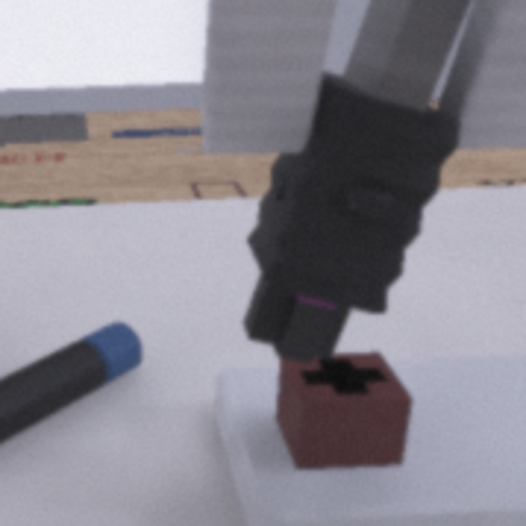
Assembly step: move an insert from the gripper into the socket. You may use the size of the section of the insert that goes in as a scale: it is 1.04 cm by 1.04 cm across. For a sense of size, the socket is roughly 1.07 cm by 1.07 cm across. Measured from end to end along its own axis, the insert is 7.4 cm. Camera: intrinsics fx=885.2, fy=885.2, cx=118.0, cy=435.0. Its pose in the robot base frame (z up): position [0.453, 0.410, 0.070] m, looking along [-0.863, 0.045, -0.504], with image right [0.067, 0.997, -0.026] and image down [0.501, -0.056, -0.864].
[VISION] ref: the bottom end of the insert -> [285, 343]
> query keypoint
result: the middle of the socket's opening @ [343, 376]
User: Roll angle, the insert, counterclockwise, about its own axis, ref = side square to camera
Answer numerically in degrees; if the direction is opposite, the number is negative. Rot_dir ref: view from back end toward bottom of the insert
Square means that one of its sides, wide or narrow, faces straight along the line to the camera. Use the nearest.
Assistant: 17.7

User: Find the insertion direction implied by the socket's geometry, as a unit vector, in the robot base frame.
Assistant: [0.00, 0.00, -1.00]

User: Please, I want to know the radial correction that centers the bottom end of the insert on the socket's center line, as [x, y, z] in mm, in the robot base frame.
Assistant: [-7.4, 9.9, 0.0]

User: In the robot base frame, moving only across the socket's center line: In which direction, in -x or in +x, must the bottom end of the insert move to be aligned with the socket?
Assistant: -x

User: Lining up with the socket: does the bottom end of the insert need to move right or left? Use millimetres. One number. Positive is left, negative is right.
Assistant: -7.3

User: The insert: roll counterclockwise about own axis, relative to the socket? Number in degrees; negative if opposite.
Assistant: -2.2

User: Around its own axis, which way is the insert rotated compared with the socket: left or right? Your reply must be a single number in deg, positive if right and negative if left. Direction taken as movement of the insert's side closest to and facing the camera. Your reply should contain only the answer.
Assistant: -2.2

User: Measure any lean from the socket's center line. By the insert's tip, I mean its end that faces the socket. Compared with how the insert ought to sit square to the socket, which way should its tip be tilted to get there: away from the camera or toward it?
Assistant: Away from the camera

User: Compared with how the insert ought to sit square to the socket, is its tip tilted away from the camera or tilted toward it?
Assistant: Toward it

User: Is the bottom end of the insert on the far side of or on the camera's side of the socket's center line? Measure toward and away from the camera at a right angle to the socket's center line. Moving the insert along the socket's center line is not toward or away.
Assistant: Camera's side

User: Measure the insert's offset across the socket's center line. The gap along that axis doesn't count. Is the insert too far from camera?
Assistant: No

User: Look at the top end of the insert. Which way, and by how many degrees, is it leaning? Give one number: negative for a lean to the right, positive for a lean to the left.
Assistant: -15.5°

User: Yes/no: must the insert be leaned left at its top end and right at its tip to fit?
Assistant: yes
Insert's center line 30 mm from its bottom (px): [386, 80]
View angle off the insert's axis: 70.8 degrees
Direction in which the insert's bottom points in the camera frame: [-0.25, 0.84, 0.47]
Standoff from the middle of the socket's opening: 8.6 mm
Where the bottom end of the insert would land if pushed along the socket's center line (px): [280, 407]
